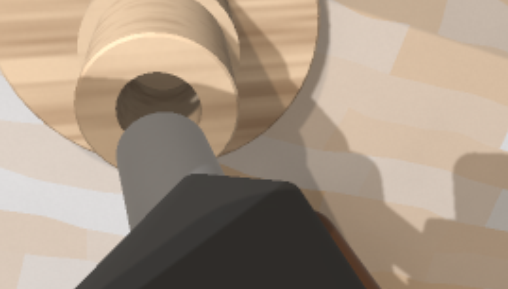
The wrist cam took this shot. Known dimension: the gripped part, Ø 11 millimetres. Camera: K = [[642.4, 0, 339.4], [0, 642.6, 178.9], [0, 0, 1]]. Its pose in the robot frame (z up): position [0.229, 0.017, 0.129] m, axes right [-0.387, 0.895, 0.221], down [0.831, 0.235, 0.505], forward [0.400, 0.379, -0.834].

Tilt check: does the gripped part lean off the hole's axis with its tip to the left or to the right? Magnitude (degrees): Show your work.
Tip at (163, 154)
10 mm back along its center line: (176, 192)
If it were straight, that would be at (162, 197)
The difference has a component of 13.8 px to the right
At about 9.52 px/mm, that's 13.8 / 9.52 = 1.4 mm
Its tail end leans asin(1.4 / 10) = 8° that way, so its tip points to the left
=> 8° left

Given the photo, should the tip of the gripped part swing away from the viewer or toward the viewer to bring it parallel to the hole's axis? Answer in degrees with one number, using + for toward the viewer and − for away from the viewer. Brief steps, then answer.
Tip at (163, 154)
10 mm back along its center line: (176, 192)
If it were straight, that would be at (162, 197)
The difference has a component of 4.9 px toward the viewer
At about 7.84 px/mm, that's 4.9 / 7.84 = 0.6 mm
Its tail end leans asin(0.6 / 10) = 3° that way, so its tip points away from the viewer
=> 3

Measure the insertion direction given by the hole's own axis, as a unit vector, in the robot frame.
[0.00, 0.00, -1.00]

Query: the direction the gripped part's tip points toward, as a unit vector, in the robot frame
[0.10, -0.13, -0.99]

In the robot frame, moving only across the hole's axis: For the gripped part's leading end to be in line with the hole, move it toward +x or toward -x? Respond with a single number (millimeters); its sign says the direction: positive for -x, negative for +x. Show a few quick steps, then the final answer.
Move to the right ≈ -0.6 mm, along [-0.24, 0.97, 0.00]
Move away from the viewer ≈ -0.7 mm, along [0.97, 0.24, 0.00]
x: -0.6 × -0.24 + -0.7 × 0.97 = -0.5 mm
=> 0.5

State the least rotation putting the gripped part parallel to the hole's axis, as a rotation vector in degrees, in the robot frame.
[7, 6, 0]

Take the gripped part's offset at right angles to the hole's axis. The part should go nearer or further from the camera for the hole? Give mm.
Nearer, 0.7 mm.
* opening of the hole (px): (159, 111)
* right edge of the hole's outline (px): (201, 113)
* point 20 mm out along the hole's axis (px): (156, 187)
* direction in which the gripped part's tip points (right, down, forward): [-0.37, -0.45, 0.82]
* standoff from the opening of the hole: 10.9 mm
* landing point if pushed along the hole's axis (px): (164, 116)
